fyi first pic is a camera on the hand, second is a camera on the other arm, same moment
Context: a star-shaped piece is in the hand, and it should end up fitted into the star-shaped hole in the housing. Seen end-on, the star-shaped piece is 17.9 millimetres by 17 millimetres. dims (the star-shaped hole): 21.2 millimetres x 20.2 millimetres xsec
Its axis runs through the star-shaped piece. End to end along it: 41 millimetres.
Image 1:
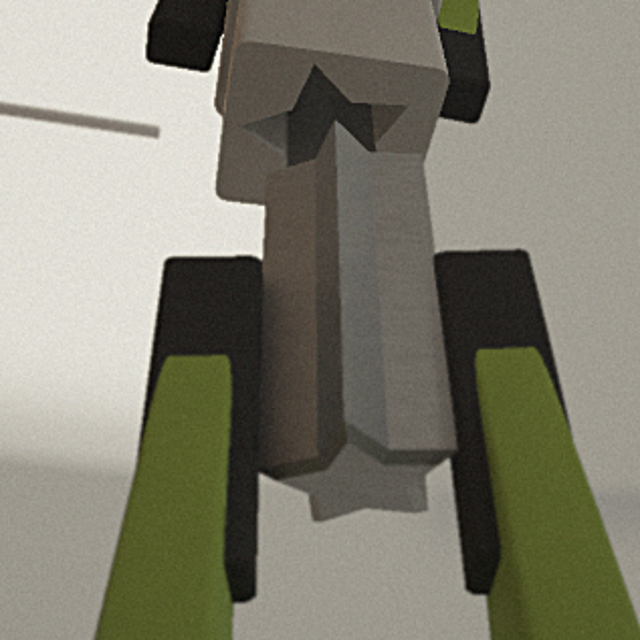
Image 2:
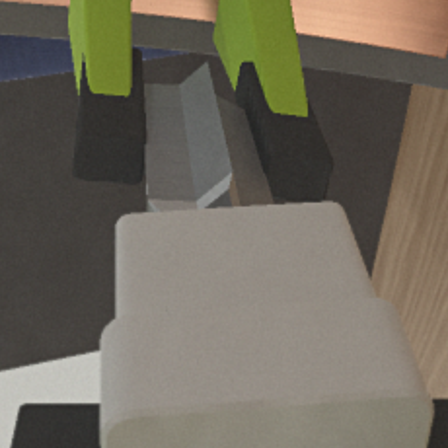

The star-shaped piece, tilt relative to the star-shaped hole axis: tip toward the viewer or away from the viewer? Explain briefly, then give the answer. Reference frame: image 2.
Tip at (209, 238)
30 mm back along its center line: (193, 137)
If it were straight, that would be at (192, 131)
The difference has a component of 6.2 px away from the viewer
At about 5.72 px/mm, that's 6.2 / 5.72 = 1.1 mm
Its back end leans asin(1.1 / 30) = 2° that way, so its tip points toward the viewer
Final answer: Toward
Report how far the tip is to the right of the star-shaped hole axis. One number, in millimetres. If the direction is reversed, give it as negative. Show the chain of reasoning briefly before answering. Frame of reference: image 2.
Tip at (209, 238), star-shaped hole at (231, 295)
Gap along the axis ≈ 9.6 mm
Pushed straight in, it lands at (216, 283)
Its miss has a component of 13.3 px to the left
Scale that way ≈ 8.43 px/mm
Offset = 13.3 / 8.43 = 1.6 mm
Final answer: -1.6
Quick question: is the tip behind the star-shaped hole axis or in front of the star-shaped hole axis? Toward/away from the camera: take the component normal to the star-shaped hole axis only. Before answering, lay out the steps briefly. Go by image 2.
Image 2: tip at (209, 238), star-shaped hole at (231, 295)
Image 1: tip at (347, 177), star-shaped hole at (327, 138)
Let g be the gap along the axis, d the offset away from image 2's camera, and s the offset to the right in image 2
s ≈ -1.6 mm
In image 2 it looks 7.6 mm out along the axis: 0.61 g - 0.79 d - 0.01 s = 7.6
In image 1 it looks 4.6 mm out along the axis: 0.6 g + 0.76 d - 0.26 s = 4.6
Solving: g = 9.7 mm, d = -2.1 mm
Final answer: In front
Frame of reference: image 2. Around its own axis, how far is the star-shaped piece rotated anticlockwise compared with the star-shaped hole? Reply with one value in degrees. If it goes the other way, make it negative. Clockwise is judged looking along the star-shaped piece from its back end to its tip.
1
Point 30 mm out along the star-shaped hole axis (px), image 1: (333, 317)
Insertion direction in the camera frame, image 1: [-0.02, -0.64, 0.76]
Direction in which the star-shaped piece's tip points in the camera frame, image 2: [0.08, 0.62, -0.78]
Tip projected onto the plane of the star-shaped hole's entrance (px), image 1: (344, 127)
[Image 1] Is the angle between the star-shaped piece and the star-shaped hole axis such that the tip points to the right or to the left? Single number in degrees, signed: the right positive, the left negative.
1
